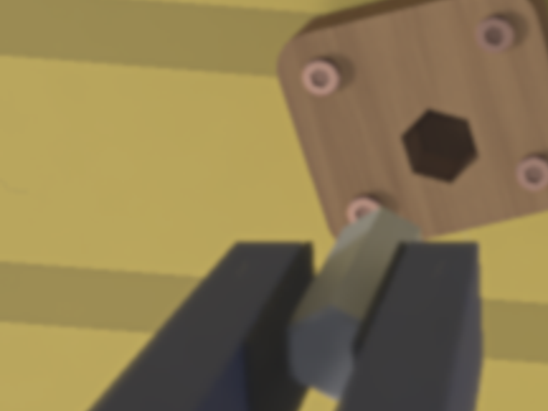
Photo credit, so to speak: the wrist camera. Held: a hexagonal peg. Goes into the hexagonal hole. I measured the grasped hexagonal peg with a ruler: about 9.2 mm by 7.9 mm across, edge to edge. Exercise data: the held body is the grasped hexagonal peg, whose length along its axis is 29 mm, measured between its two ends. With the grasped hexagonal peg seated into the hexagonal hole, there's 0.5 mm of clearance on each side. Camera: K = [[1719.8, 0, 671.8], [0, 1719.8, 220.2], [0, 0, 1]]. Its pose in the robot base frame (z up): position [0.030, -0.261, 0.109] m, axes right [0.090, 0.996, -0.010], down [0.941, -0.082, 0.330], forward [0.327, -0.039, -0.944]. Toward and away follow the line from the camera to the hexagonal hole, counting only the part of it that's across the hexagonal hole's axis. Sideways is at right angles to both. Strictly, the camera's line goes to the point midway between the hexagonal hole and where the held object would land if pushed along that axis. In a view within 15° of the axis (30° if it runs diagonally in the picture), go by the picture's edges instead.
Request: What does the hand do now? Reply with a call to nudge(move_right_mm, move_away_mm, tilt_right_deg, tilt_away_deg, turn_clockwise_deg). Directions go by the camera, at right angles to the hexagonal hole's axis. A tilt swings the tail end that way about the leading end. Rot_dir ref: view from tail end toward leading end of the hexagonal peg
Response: nudge(0.7, 0.8, 0, 1, -14)
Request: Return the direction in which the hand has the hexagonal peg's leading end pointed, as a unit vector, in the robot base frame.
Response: [0.02, -0.01, -1.00]
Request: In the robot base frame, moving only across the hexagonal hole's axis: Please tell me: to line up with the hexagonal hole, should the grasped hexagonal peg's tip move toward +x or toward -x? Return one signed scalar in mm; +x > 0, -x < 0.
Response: 1.0
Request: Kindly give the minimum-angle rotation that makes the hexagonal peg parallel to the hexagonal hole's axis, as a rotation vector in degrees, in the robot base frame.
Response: [1, 1, 0]
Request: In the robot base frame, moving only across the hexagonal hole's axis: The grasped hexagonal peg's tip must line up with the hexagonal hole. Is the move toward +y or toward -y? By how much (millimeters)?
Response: 0.2 mm +y
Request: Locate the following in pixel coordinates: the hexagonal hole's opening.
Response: (439, 146)
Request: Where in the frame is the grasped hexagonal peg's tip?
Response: (384, 247)
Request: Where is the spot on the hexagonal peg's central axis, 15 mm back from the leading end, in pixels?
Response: (359, 298)
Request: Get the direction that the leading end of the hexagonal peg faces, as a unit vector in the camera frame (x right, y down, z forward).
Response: [0.00, -0.31, 0.95]
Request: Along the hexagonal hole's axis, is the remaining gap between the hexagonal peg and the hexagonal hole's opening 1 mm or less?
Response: No
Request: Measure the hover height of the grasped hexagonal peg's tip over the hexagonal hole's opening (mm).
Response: 39.3
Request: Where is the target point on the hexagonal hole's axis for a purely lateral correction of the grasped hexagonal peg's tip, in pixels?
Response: (387, 256)
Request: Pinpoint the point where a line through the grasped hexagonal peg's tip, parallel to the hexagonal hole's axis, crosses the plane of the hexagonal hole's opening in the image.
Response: (437, 138)
